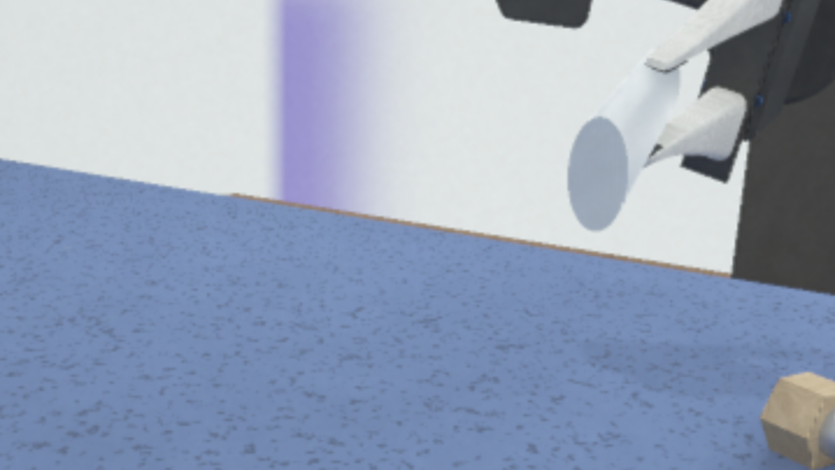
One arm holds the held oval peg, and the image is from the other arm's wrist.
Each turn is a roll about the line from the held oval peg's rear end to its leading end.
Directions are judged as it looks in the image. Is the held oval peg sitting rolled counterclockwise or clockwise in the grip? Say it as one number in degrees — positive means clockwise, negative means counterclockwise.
-10.7
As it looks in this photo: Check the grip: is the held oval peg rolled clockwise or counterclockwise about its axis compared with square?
Counterclockwise
